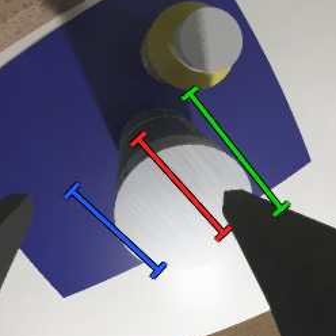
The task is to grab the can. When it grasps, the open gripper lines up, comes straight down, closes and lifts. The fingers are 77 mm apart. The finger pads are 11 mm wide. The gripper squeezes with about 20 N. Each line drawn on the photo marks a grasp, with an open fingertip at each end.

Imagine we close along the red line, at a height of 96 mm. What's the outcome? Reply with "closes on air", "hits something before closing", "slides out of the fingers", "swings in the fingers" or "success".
success
